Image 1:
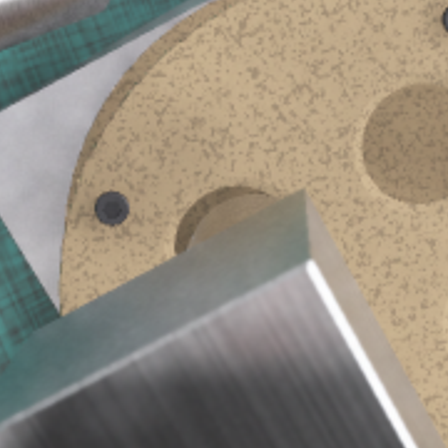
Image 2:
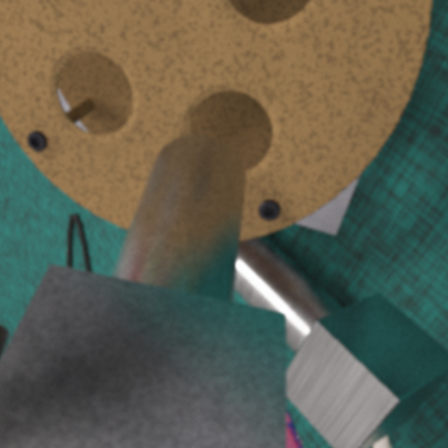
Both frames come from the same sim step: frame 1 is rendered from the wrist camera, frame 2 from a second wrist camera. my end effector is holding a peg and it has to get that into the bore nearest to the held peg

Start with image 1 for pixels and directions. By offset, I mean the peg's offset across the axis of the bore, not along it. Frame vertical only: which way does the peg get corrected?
Toward the bottom

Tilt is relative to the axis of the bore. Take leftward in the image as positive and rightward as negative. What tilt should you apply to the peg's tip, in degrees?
10°

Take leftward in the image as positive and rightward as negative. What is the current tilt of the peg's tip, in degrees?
-10°

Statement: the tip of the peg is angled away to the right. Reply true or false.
true
